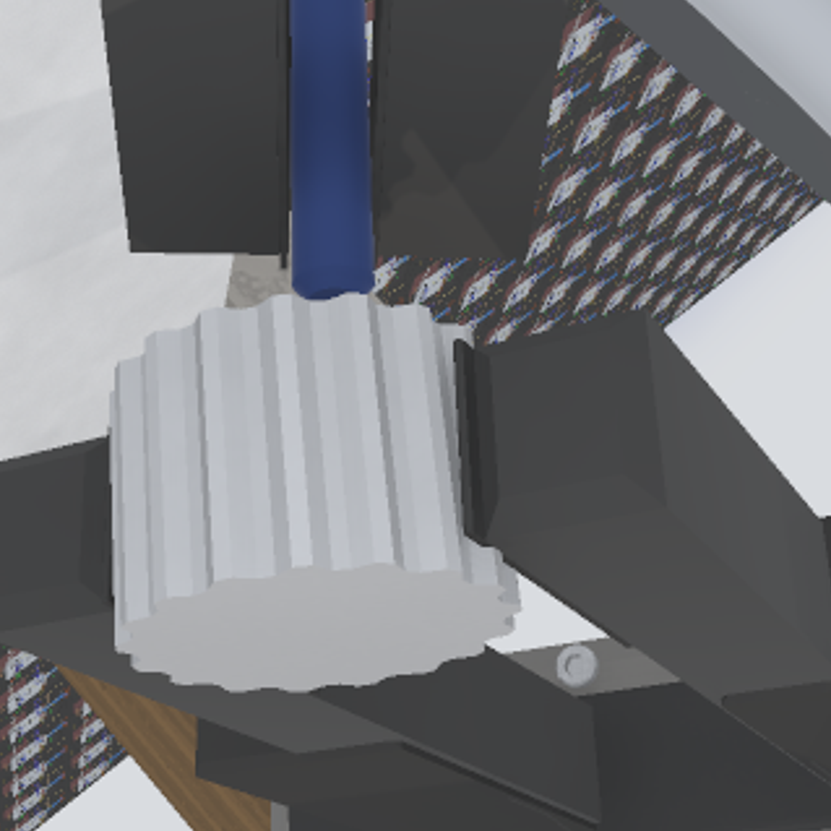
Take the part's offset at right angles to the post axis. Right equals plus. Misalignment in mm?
-2 mm

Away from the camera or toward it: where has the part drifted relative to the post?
Toward it

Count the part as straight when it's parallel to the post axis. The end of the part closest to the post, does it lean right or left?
It leans left.

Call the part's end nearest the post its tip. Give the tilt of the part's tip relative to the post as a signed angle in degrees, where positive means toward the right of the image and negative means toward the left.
-4°
